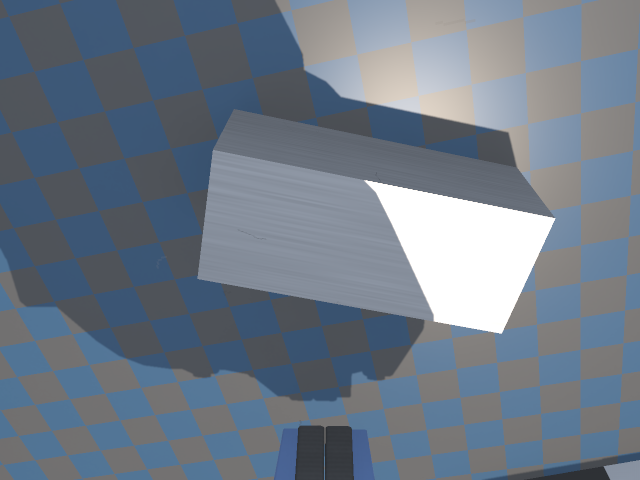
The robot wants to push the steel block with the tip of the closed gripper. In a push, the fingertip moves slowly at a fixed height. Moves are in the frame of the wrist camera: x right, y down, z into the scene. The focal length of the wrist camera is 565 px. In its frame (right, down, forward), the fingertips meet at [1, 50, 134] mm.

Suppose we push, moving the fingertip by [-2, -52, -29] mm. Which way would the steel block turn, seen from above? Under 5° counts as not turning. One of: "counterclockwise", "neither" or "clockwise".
clockwise

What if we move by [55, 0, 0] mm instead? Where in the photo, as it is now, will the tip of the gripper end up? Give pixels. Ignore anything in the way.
[556, 449]
